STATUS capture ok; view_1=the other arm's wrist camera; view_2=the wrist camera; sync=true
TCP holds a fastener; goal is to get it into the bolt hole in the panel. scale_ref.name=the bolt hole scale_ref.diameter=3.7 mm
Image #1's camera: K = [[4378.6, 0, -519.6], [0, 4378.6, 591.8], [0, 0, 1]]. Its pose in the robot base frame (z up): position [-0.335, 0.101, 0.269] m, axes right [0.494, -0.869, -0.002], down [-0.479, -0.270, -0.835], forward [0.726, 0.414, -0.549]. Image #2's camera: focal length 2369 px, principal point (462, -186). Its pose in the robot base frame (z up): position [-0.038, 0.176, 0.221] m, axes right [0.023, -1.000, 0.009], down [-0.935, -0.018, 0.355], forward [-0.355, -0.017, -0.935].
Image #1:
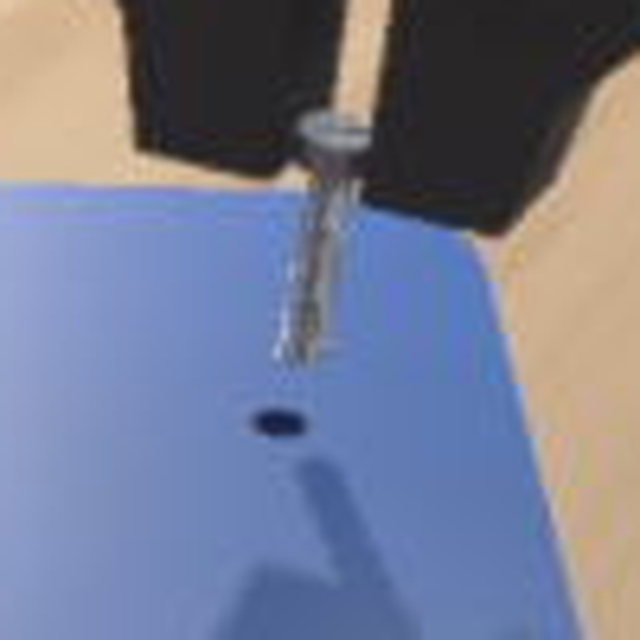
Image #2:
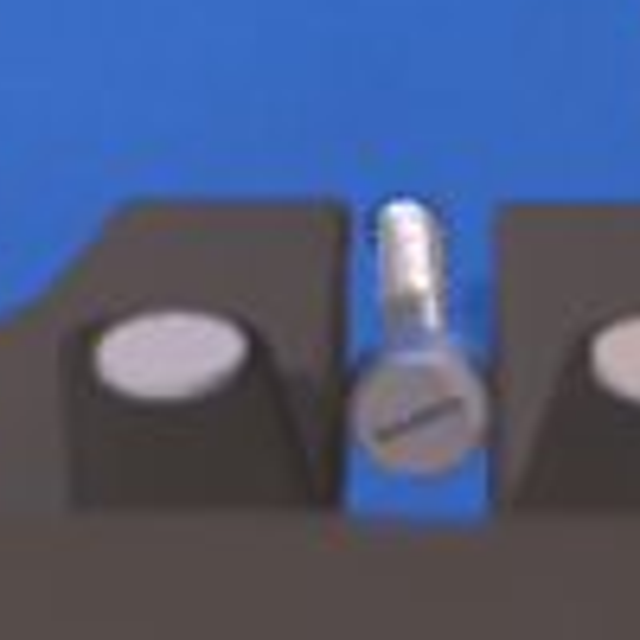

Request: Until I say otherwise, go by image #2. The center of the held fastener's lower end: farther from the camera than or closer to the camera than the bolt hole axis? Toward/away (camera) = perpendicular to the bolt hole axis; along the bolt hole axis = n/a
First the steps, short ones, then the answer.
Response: Image #2: tip at (407, 229), bolt hole at (406, 229)
Image #1: tip at (300, 355), bolt hole at (279, 423)
Let g be the gap along the axis, d the offset away from image #2's camera, and s the offset to the right in image #2
s ≈ 0.0 mm
In image #2 it looks 0.0 mm out along the axis: 0.51 g + 0.86 d = 0.0
In image #1 it looks 4.6 mm out along the axis: 0.86 g - 0.48 d - 0.16 s = 4.6
Solving: g = 4.0 mm, d = -2.4 mm
Answer: Closer
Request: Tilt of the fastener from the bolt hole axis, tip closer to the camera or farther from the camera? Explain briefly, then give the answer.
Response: If it were straight, the fastener would be seen about 31° from end-on
It's seen about 27° from end-on
Its rear end leans 31 - 27 = 4° closer to the camera, so its tip points farther from the camera
Answer: Farther
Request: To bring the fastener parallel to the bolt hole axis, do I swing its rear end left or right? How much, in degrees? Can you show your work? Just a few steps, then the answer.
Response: Tip at (407, 229)
10 mm back along its center line: (414, 339)
If it were straight, that would be at (404, 352)
The difference has a component of 9.4 px right
At about 23.73 px/mm, that's 9.4 / 23.73 = 0.4 mm
Its rear end leans asin(0.4 / 10) = 2° that way, so its tip points left
Answer: Left, 2°
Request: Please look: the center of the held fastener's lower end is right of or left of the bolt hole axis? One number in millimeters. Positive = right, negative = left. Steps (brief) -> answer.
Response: Tip at (407, 229), bolt hole at (406, 229)
Gap along the axis ≈ 4.0 mm
Pushed straight in, it lands at (408, 186)
Its miss has a component of 1.0 px right
Scale that way ≈ 20.89 px/mm
Offset = 1.0 / 20.89 = 0.0 mm
Answer: 0.0
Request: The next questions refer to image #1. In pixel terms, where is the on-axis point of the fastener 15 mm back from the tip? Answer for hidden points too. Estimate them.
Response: (338, 146)
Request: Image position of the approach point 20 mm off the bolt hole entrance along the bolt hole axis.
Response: (311, 149)
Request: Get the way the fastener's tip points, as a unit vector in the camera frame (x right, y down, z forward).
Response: [-0.06, 0.85, 0.52]
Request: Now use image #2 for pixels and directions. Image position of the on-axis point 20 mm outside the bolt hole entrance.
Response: (400, 488)
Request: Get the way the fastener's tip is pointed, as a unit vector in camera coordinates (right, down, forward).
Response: [-0.05, -0.30, 0.95]
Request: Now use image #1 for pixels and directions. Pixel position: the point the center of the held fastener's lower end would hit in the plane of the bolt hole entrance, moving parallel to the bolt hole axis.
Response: (293, 407)
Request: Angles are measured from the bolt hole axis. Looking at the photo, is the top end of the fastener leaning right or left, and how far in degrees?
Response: Right, 3°
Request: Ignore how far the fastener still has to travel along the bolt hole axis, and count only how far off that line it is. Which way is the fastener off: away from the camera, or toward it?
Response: away
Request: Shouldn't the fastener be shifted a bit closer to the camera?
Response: Yes
